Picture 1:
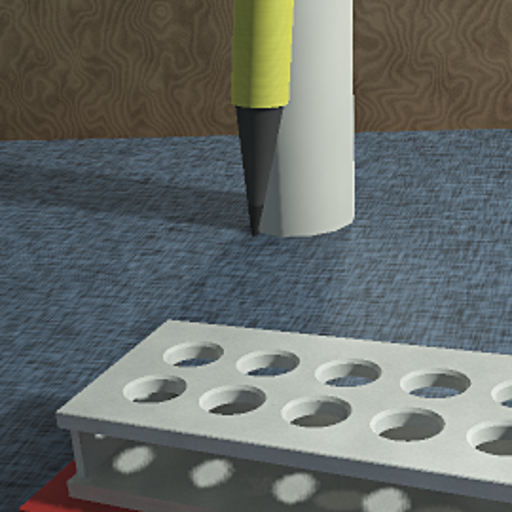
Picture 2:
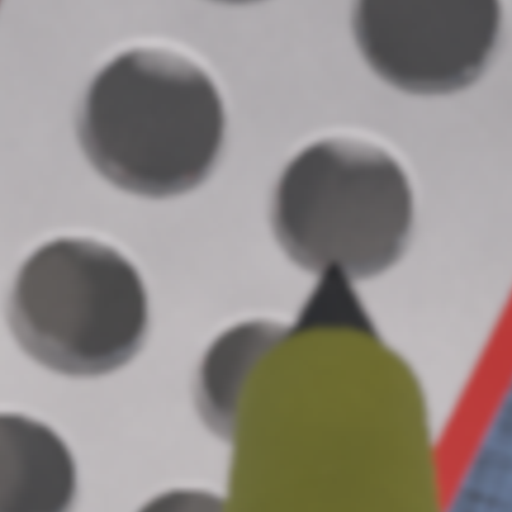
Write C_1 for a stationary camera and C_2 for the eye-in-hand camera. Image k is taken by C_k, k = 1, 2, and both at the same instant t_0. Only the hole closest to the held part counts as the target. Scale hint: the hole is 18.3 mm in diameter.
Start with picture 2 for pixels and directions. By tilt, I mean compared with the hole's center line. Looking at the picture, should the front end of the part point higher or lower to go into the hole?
lower
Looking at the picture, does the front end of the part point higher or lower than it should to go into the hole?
higher
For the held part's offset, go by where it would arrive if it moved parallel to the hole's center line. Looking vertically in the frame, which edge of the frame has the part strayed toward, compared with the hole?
The top edge
